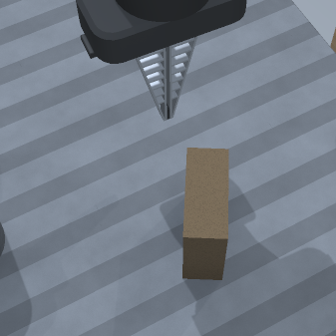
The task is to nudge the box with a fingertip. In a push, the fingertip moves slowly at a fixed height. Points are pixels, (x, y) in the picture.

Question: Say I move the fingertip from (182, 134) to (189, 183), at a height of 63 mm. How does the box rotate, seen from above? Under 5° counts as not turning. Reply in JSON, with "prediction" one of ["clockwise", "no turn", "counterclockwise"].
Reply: {"prediction": "counterclockwise"}
